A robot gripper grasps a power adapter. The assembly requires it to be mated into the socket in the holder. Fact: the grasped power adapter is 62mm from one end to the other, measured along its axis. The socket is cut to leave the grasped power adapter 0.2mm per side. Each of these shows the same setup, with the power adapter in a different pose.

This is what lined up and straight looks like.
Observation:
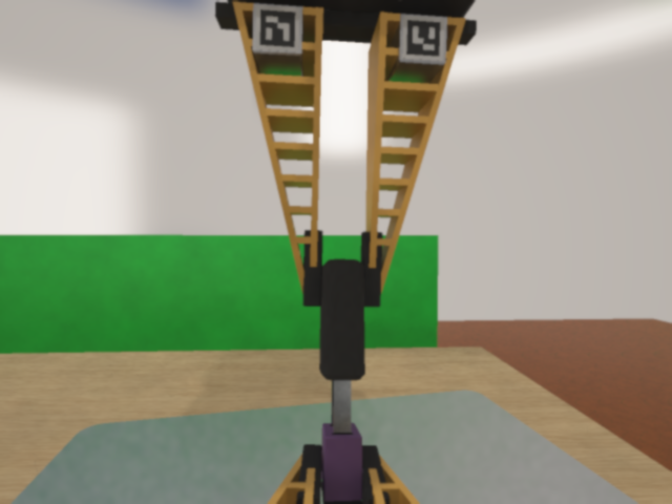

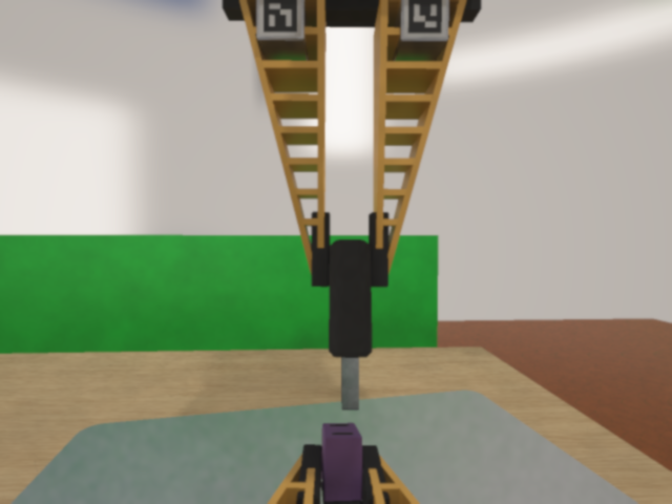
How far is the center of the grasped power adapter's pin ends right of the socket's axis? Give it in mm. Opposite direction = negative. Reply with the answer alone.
3.3
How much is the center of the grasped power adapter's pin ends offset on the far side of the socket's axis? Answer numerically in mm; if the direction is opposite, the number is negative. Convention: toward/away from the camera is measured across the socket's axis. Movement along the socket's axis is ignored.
0.2
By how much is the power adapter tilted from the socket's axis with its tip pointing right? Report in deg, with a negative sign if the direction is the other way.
0
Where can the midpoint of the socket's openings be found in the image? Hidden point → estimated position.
(340, 429)

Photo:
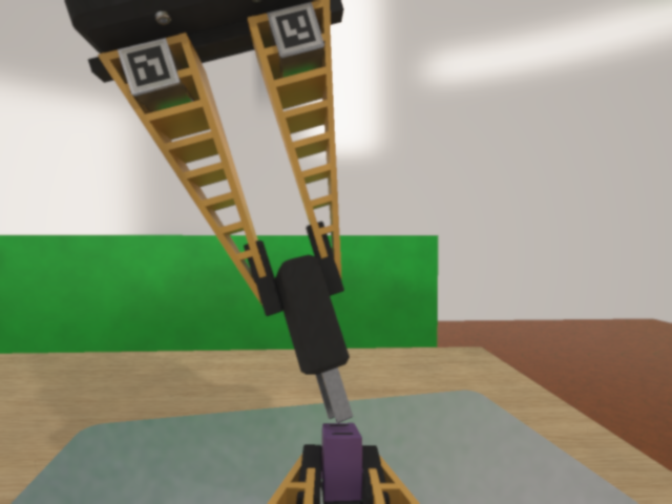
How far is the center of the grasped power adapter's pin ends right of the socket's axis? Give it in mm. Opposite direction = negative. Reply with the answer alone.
-0.1
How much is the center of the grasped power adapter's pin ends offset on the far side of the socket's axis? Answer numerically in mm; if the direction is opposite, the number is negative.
1.6
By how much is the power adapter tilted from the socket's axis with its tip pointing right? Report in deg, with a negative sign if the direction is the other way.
19
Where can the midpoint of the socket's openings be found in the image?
(340, 429)

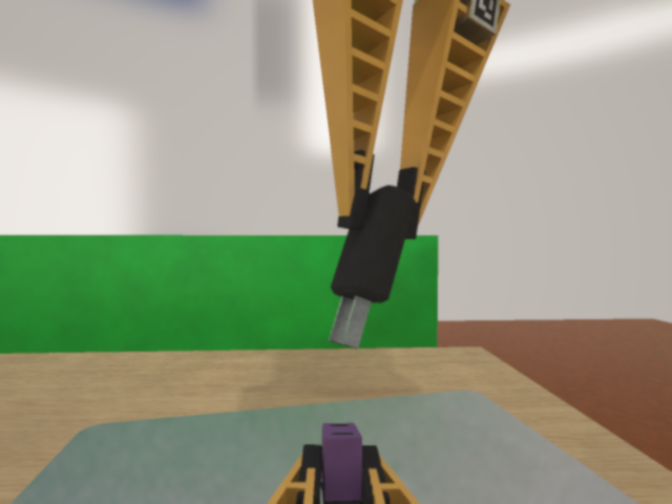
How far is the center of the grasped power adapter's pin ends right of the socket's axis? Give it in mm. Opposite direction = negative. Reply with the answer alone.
0.5
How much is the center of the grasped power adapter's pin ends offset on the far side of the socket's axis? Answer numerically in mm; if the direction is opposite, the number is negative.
-6.1
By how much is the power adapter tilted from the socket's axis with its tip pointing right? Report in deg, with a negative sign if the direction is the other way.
-17
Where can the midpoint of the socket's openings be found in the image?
(340, 429)

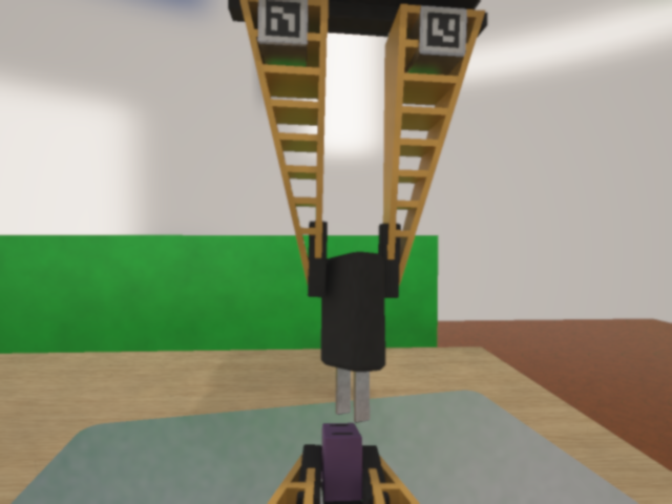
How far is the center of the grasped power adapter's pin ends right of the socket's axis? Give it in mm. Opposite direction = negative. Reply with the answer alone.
4.3
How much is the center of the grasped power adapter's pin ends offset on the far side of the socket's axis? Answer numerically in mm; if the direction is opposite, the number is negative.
2.5
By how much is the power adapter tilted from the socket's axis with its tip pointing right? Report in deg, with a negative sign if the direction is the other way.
0
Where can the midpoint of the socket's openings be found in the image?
(340, 429)

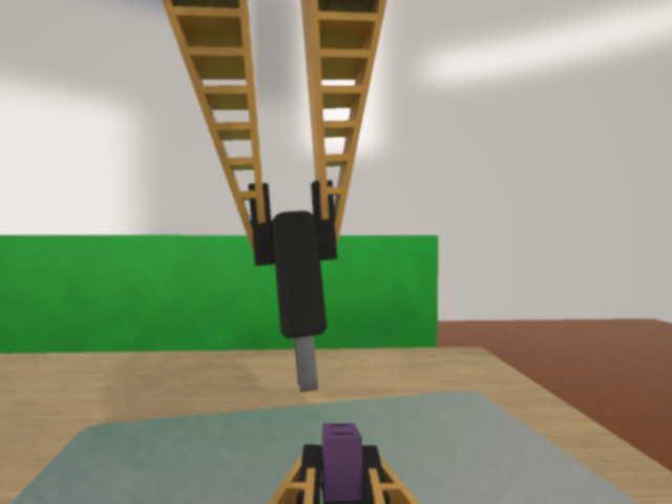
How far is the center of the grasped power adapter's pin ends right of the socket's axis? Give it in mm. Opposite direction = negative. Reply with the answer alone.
-12.3
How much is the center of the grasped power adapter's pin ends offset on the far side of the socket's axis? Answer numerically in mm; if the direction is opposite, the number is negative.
-8.5
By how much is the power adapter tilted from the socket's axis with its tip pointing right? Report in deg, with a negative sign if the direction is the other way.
7
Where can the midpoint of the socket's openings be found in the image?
(340, 429)

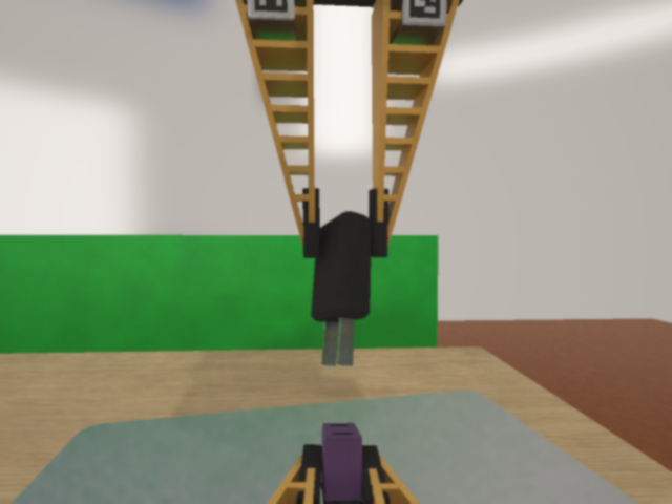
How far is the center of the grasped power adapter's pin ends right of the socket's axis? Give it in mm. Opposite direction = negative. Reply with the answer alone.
-1.7
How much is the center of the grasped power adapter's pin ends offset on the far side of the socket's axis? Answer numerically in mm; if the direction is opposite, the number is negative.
4.2
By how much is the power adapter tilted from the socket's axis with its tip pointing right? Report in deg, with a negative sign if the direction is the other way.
-2
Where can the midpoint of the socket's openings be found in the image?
(340, 429)

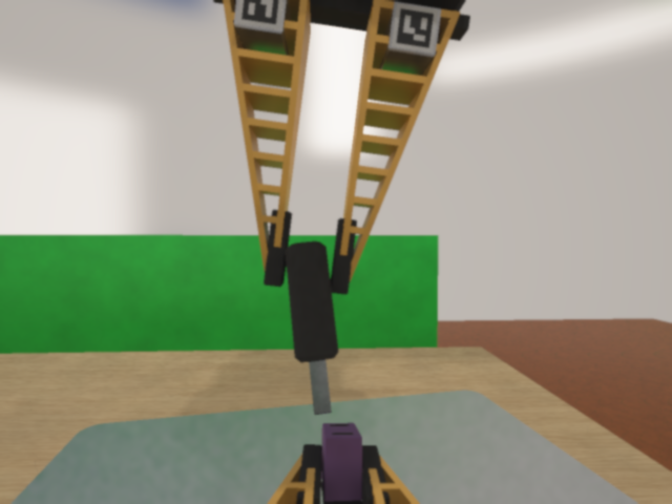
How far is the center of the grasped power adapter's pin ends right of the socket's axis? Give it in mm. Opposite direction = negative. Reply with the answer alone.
-7.0
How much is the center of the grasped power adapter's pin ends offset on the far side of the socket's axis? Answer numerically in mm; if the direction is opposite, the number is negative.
-1.5
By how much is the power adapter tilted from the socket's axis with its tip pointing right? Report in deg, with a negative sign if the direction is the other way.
7
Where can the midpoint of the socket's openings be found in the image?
(340, 429)
